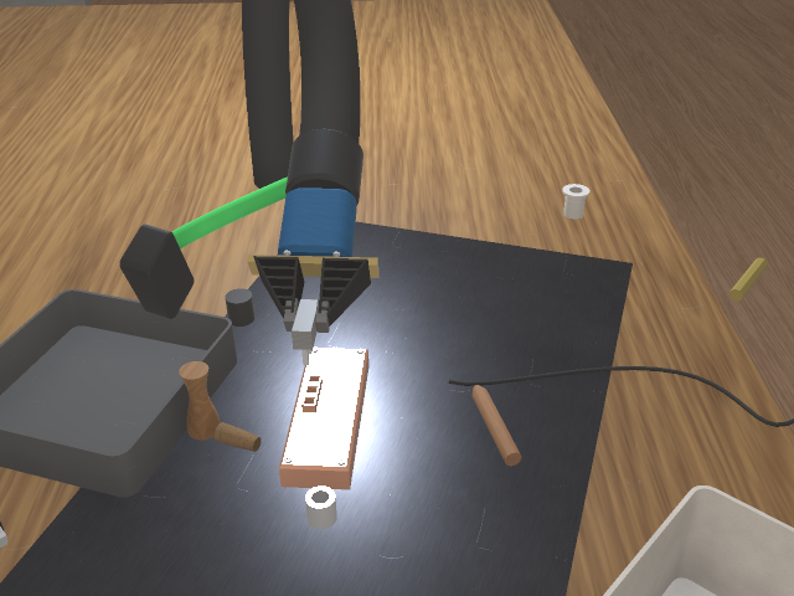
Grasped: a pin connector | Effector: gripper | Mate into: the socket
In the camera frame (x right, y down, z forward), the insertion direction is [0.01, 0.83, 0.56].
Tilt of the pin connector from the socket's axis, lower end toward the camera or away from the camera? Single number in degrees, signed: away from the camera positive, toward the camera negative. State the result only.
+0.3

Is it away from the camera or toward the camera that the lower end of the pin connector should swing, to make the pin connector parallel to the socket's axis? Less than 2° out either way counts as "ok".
ok

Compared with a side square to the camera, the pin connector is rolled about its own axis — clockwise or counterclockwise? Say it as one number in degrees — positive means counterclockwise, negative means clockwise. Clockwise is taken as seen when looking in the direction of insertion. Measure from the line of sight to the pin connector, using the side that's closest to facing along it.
-11.8

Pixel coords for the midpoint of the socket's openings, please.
[311, 389]

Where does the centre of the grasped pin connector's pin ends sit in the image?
[308, 352]

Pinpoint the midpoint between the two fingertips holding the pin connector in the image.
[306, 327]

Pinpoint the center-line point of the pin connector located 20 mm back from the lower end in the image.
[306, 328]

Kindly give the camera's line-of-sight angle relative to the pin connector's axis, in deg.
52.6

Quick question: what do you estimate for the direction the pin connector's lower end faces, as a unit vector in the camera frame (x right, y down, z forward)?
[0.01, 0.83, 0.56]

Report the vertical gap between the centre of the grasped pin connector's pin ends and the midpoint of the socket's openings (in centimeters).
3.22
